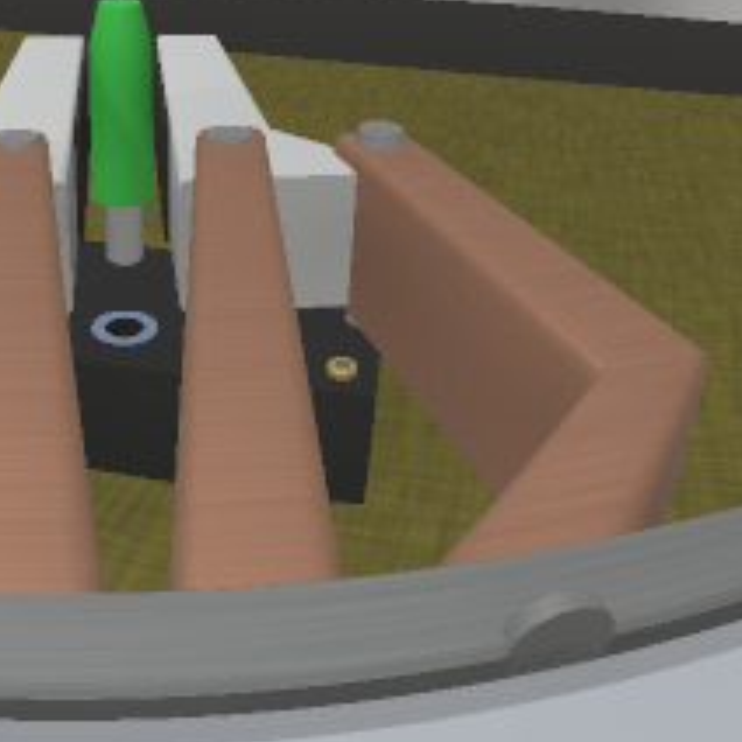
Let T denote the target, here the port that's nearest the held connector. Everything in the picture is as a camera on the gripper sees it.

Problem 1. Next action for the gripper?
It's lined up and straight, so guide it straight in.
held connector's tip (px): [125, 260]
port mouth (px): [124, 327]
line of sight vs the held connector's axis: 63°
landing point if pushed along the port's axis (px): [127, 327]
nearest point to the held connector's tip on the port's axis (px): [122, 260]
